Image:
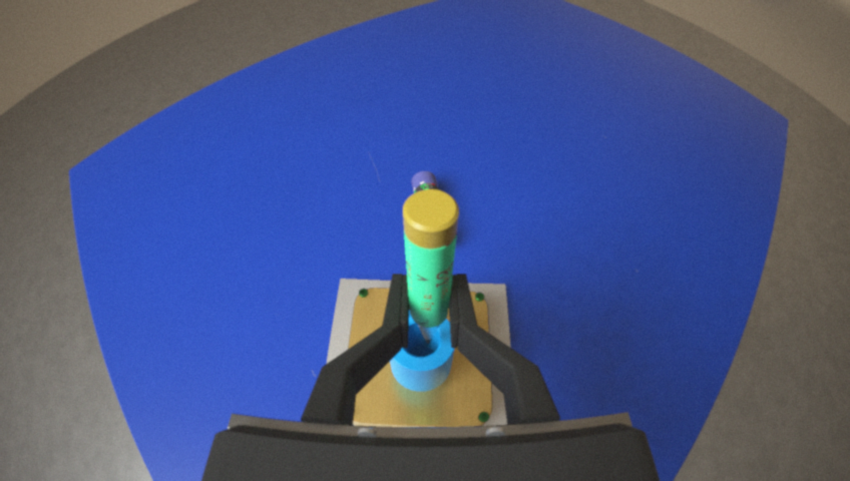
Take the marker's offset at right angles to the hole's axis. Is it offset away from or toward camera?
Toward

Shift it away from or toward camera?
Away

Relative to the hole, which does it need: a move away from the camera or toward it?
away

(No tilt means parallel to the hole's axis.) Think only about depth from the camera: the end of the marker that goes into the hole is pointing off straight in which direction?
Away from the camera

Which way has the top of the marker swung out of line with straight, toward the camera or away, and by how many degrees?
Toward the camera, 1.6°

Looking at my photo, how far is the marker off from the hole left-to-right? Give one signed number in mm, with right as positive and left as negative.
+3.7 mm
